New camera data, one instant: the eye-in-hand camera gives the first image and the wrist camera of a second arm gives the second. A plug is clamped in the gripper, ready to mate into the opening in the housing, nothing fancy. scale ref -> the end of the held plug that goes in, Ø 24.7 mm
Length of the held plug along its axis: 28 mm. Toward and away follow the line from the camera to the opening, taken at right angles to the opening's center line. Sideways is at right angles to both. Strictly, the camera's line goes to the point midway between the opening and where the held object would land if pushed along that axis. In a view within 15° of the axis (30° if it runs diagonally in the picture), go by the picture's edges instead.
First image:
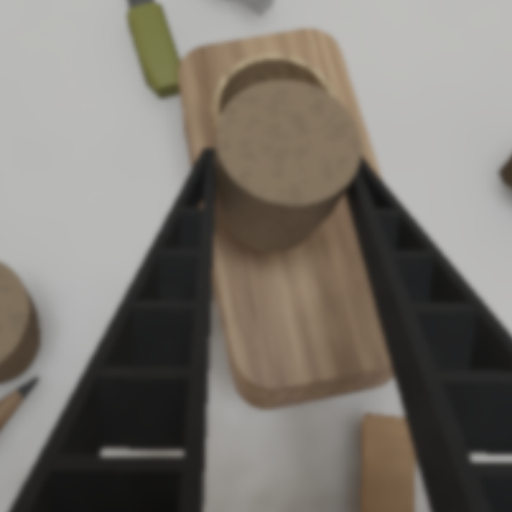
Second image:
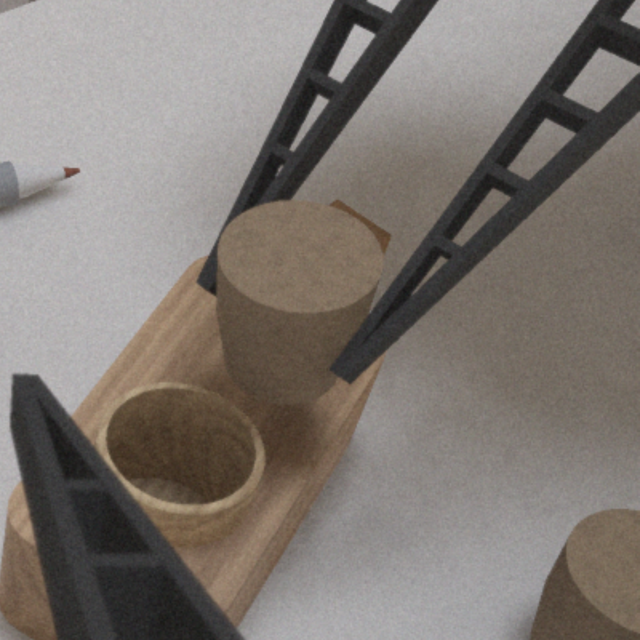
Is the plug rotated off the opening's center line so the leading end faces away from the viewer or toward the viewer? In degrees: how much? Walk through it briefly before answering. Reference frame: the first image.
If it were straight, the plug would be seen about 22° from end-on
It's seen about 27° from end-on
Its rear end leans 27 - 22 = 5° away from the viewer, so its leading end points toward the viewer
=> toward, 5°
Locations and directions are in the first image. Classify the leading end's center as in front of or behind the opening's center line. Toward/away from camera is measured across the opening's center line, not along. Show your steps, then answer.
The first image: leading end at [270, 208], opening at [275, 106]
The second image: leading end at [281, 361], opening at [180, 444]
Let g be the gap along the axis, d the offset away from the first image's camera, and s the offset to the right in the first image
s ≈ 1.7 mm
In the first image it looks -21.3 mm out along the axis: 0.49 g + 0.87 d - 0.01 s = -21.3
In the second image it looks 19.1 mm out along the axis: 0.63 g - 0.64 d + 0.44 s = 19.1
Solving: g = 2.7 mm, d = -26.0 mm
=> in front
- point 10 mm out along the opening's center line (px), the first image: [277, 83]
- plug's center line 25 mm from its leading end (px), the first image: [286, 146]
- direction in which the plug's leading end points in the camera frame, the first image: [-0.06, 0.54, 0.84]
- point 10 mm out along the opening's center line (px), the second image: [189, 408]
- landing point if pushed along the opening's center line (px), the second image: [278, 371]
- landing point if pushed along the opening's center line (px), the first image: [270, 212]
